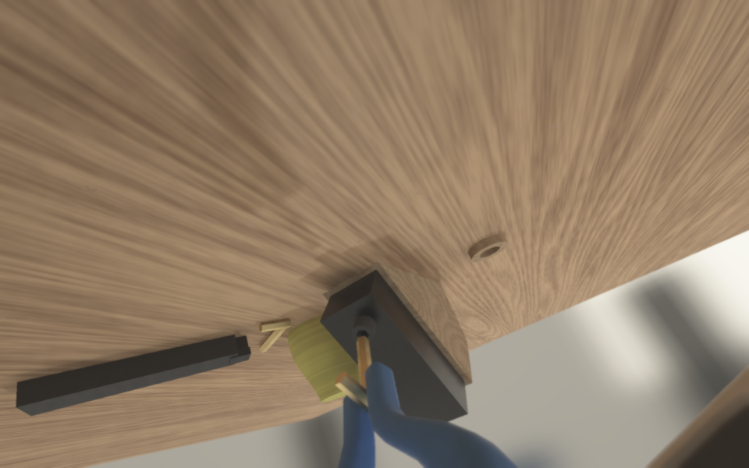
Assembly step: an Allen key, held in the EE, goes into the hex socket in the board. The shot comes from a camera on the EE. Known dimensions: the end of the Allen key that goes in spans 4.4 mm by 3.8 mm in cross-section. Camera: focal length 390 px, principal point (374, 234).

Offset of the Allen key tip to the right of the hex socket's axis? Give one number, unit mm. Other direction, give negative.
+0.5

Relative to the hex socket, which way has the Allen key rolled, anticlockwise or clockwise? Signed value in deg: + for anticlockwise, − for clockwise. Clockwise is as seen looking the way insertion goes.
+6.8

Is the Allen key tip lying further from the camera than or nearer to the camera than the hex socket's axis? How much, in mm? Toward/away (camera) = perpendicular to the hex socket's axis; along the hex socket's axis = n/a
nearer, 1.1 mm

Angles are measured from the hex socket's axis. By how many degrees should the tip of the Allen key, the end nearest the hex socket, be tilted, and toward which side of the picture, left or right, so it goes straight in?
10.1° to the right

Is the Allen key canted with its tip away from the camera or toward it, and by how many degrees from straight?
Tip away from the camera, 11.2°

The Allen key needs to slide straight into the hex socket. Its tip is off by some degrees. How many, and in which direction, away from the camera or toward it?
11.2 degrees, away from the camera.
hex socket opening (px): (362, 334)
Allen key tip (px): (362, 340)
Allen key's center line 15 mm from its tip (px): (365, 365)
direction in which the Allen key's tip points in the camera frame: [-0.08, -0.26, 0.96]
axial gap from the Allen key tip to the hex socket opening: 4.5 mm
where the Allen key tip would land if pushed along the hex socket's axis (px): (364, 332)
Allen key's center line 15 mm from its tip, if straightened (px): (355, 371)
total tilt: 15.1°
